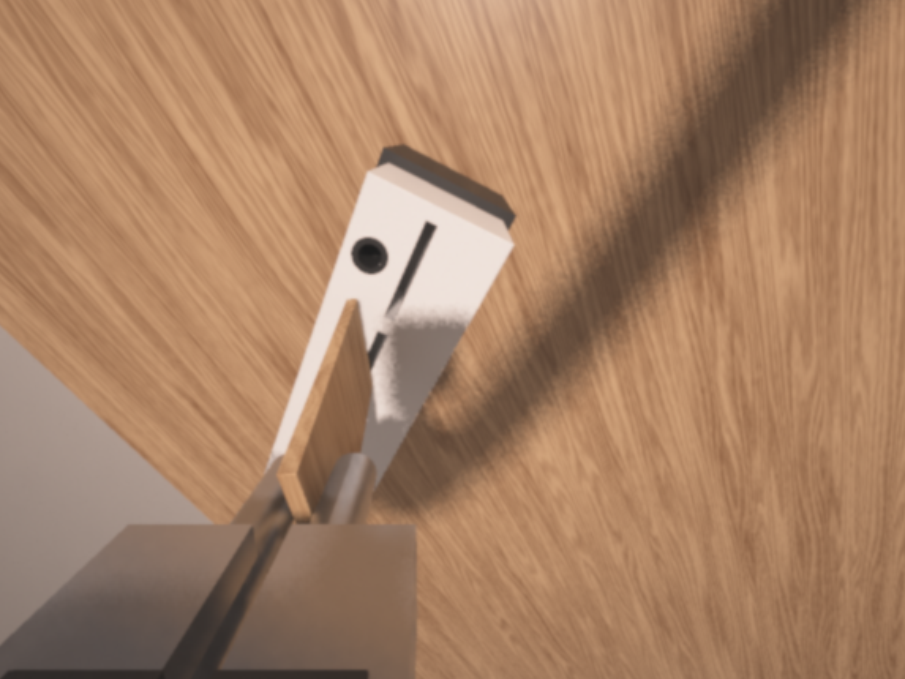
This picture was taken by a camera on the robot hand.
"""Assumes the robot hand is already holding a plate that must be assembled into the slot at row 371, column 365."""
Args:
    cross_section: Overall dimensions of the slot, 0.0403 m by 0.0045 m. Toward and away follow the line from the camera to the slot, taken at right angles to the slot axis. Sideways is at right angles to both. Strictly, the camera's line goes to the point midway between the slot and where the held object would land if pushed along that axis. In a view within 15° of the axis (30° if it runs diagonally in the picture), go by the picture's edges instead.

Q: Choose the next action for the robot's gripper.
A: Tilt the plate's back end 6° left, pivoting on its leading end. Twist it 29° clockwise, as seen from its back end. Move the plate 6 mm right and 13 mm to the far side. Then guide it straight in.

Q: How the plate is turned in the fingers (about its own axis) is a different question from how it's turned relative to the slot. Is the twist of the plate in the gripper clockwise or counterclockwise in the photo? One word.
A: counterclockwise

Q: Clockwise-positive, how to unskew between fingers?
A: +4°

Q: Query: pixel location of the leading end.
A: [360, 344]

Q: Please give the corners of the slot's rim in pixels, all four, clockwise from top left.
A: [377, 330], [387, 335], [355, 407], [345, 403]

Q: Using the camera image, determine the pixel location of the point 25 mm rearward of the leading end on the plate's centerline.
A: [351, 381]

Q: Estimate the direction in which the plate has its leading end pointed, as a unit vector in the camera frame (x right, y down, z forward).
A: [-0.02, -0.53, 0.85]

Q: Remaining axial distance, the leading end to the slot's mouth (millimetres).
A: 4 mm

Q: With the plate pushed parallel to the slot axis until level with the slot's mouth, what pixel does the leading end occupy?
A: [362, 340]
